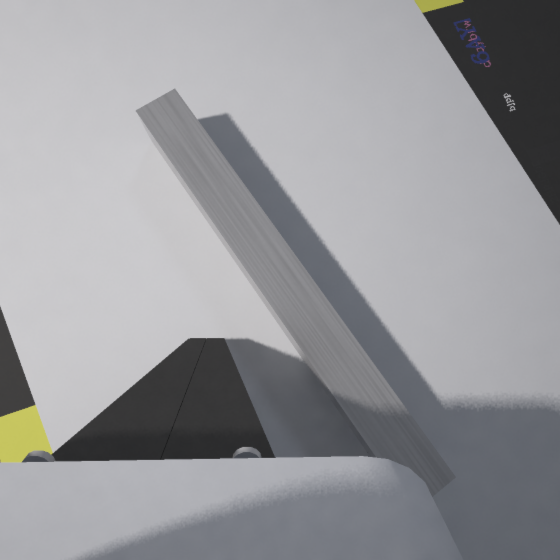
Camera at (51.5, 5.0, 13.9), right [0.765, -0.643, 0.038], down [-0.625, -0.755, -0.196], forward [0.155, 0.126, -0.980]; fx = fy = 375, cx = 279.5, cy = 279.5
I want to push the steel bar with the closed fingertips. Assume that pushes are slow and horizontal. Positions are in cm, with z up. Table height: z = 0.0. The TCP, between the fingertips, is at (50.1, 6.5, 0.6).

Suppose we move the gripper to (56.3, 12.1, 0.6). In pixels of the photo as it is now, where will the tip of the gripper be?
(245, 134)

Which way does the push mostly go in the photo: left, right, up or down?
up

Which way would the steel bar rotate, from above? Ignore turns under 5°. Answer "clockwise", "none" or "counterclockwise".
clockwise
